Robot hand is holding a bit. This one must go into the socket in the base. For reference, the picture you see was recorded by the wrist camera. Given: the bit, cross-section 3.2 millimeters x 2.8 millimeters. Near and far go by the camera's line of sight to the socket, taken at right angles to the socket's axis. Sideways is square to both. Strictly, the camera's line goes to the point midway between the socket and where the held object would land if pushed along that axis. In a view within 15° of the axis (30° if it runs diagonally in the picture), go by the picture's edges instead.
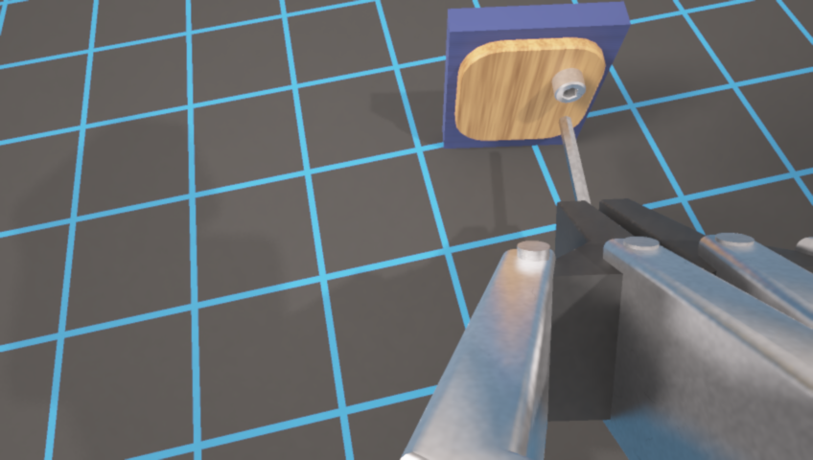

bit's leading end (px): (564,119)
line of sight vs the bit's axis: 51°
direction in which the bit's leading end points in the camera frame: [-0.02, -0.88, 0.47]
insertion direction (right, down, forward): [-0.02, -0.90, 0.43]
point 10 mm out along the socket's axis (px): (577,125)
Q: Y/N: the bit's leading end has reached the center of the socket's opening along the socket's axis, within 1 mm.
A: no
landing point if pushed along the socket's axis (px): (562,109)
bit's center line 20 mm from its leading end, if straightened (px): (577,185)
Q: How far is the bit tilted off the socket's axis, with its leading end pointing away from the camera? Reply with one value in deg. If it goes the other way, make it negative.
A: 3
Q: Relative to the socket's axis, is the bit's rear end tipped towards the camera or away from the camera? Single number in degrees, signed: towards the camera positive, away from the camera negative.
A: 3
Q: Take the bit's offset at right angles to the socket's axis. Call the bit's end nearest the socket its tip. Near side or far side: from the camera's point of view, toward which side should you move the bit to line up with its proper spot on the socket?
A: Near side
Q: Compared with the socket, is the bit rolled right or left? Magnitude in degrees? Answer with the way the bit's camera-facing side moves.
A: Can't tell exactly from this view: probably between 15° left and 15° right. A closer look or another angle would help.
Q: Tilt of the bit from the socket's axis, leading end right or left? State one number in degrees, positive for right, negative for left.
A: -1
